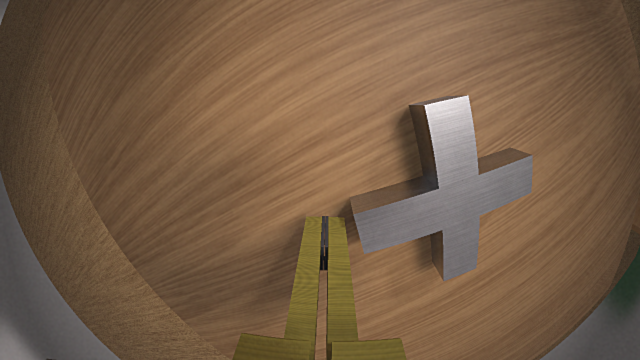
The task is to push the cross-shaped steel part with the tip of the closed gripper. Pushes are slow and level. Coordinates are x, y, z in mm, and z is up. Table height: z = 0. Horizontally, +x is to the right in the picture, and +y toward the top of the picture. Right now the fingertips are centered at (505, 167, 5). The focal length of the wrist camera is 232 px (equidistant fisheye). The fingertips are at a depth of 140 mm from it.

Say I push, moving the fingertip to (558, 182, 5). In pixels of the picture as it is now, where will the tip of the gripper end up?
(411, 204)

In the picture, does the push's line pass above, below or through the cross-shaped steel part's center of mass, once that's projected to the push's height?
Through it

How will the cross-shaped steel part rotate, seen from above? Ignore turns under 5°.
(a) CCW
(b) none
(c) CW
b
